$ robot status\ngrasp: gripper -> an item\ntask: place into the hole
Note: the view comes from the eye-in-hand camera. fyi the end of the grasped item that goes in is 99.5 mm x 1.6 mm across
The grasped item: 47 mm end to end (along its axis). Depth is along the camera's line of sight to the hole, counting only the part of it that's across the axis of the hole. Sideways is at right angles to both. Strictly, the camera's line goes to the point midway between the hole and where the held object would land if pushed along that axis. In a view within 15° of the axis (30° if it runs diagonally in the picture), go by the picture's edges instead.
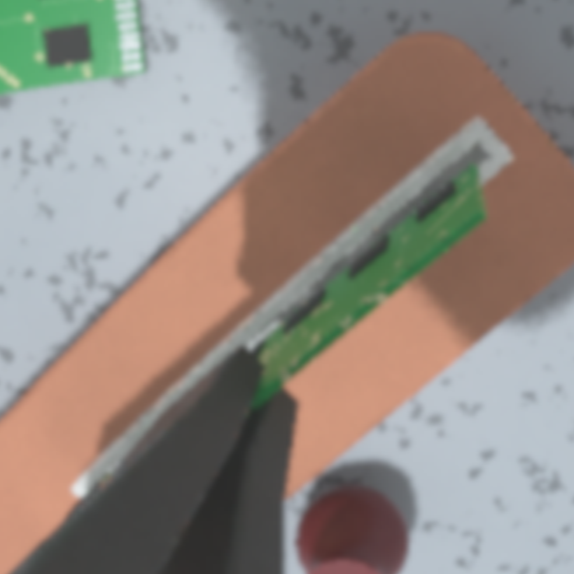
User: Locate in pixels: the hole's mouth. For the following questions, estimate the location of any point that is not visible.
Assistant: [272, 334]
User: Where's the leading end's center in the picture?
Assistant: [261, 343]
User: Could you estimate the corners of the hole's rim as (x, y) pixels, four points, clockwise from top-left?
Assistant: [91, 488], [474, 145], [487, 160], [103, 500]
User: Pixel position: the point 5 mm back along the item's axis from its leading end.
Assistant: [257, 352]
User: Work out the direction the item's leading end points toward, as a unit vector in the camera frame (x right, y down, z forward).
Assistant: [0.03, -0.36, 0.93]
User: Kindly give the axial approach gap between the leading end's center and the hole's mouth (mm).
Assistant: 3
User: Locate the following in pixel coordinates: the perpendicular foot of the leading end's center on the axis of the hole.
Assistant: [270, 338]
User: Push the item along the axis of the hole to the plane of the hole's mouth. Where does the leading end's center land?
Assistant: [264, 339]
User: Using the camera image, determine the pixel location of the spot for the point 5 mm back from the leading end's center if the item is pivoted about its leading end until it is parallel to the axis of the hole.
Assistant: [257, 353]
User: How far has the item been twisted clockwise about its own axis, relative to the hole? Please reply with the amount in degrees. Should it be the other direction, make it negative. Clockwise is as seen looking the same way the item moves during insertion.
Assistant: +1
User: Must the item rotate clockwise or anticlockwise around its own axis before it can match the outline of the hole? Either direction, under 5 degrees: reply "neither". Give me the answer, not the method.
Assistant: neither
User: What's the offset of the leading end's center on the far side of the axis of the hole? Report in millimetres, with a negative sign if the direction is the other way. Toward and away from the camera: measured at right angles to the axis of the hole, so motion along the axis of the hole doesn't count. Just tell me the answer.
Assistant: +2
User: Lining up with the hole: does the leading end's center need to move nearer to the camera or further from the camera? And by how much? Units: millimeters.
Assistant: 2 mm nearer
